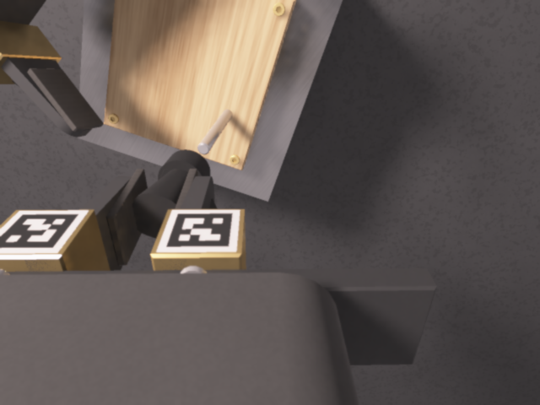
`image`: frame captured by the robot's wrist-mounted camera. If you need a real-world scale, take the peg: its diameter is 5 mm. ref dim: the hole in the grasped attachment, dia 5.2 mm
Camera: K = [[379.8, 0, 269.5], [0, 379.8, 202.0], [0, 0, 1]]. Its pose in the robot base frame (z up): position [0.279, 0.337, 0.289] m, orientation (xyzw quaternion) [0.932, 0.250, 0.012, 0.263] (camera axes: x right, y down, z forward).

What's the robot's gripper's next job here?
It's lined up and straight, so push it straight on.

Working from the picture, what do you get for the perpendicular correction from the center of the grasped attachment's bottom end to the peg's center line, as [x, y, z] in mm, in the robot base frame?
[0.0, -0.1, 0.0]

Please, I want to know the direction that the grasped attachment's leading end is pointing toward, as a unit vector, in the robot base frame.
[0.00, 0.00, -1.00]

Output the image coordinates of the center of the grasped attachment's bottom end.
(189, 169)

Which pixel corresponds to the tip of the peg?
(203, 149)

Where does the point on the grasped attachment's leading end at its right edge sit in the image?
(210, 170)

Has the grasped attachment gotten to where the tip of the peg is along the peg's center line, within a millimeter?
no

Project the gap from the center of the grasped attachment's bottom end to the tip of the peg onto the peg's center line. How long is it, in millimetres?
19 mm

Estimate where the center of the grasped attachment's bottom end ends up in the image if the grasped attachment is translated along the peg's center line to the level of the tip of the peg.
(203, 149)
